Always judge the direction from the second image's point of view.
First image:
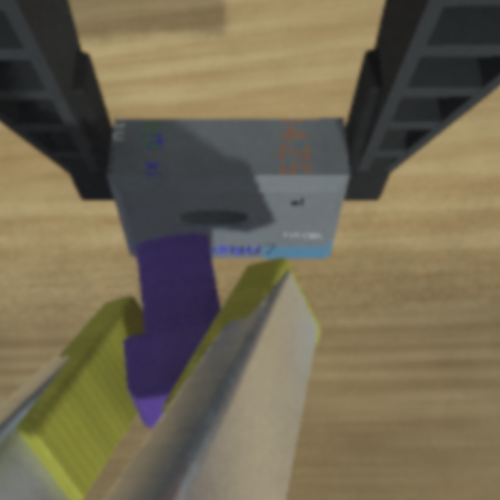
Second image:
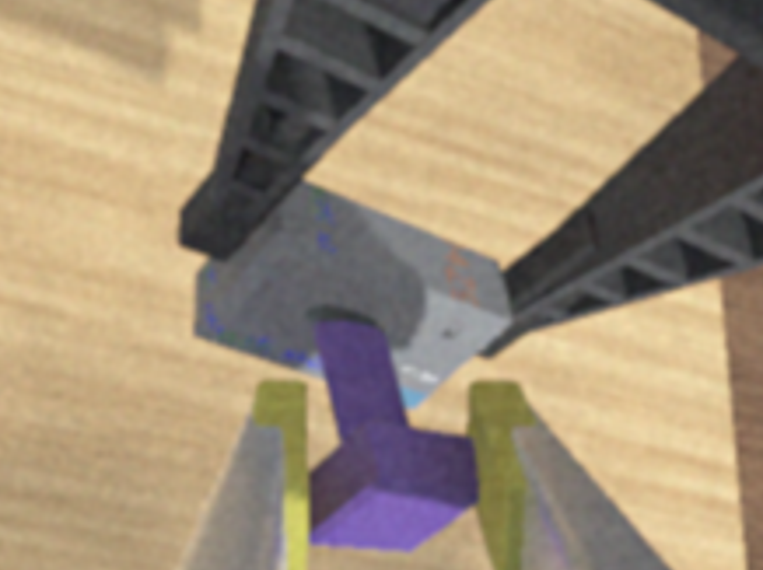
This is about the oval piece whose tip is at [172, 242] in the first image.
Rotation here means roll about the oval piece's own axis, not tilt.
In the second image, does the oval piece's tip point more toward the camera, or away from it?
Away
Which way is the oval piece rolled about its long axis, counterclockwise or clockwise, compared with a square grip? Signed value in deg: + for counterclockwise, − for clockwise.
-32
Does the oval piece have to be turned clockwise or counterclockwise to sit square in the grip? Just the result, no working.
Counterclockwise
